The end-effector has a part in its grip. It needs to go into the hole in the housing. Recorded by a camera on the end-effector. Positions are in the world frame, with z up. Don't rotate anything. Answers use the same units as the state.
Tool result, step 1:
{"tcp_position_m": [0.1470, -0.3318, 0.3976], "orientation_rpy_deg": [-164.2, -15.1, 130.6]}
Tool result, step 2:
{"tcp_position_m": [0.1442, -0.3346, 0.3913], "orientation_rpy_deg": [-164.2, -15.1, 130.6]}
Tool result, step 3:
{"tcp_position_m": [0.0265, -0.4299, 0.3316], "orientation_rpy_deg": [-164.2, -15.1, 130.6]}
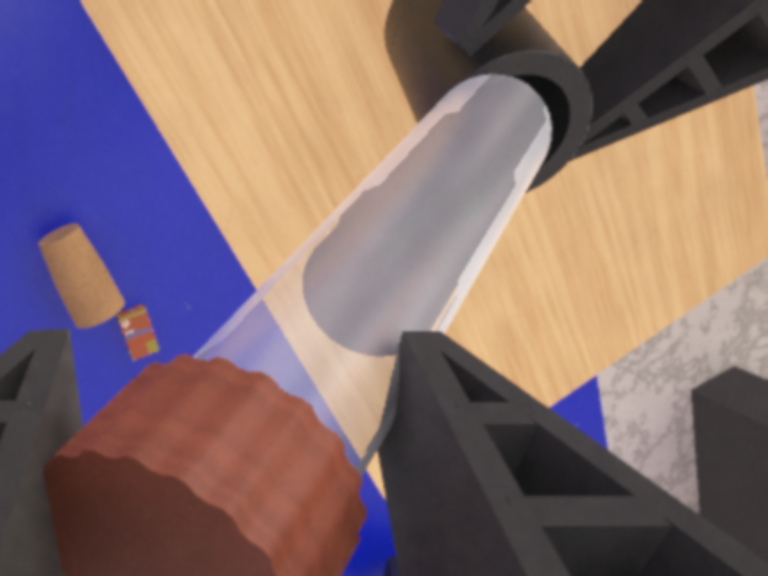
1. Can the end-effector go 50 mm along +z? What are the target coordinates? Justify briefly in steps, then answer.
Now at [0.0265, -0.4299, 0.3316]
Move by [0.0000, 0.0000, 0.0500]
x: 0.0265 + 0.0000 = 0.0265
y: -0.4299 + 0.0000 = -0.4299
z: 0.3316 + 0.0500 = 0.3816
=> [0.0265, -0.4299, 0.3816]
